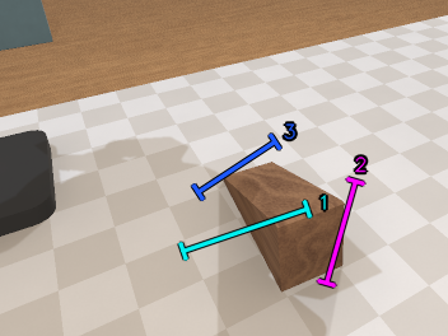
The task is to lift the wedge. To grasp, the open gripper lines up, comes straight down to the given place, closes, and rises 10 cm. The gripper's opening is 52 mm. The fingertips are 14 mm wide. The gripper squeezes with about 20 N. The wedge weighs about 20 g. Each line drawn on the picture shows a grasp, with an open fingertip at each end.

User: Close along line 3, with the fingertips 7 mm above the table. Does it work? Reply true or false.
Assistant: false
